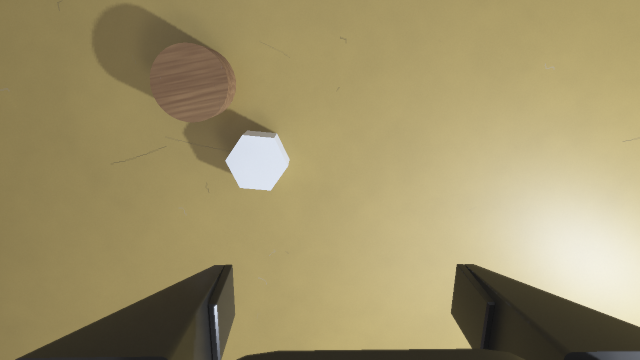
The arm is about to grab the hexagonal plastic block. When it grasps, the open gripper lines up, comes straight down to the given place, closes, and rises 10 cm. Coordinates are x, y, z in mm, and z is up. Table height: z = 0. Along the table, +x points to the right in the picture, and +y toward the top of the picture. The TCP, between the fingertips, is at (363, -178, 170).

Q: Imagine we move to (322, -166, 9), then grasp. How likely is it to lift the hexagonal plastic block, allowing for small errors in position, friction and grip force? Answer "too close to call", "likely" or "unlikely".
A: likely

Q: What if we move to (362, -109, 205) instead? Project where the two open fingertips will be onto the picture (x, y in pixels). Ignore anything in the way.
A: (160, 17) and (567, 24)

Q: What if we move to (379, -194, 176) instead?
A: (290, 347) and (509, 345)
